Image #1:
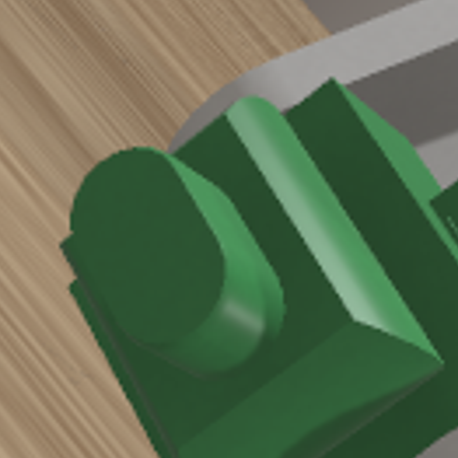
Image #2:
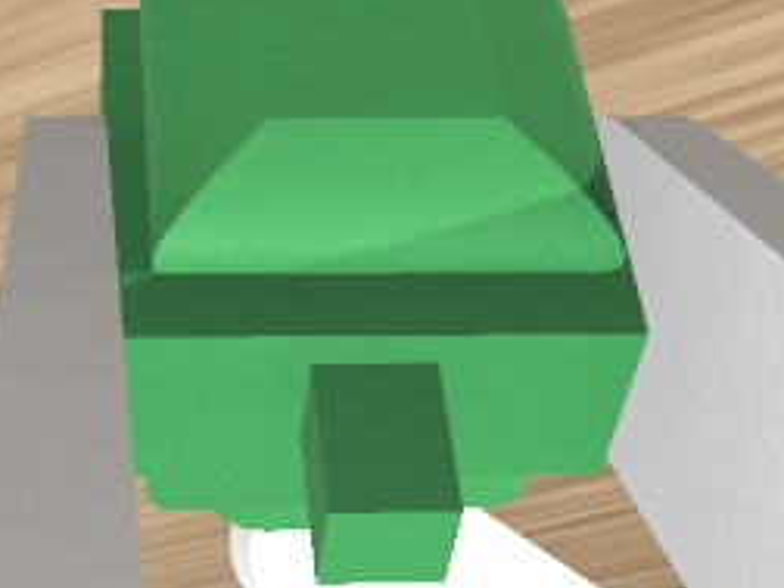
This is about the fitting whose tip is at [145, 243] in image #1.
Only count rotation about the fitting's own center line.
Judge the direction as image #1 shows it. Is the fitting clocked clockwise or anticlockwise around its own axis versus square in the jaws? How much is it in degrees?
0.5 deg clockwise

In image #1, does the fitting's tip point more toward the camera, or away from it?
Toward
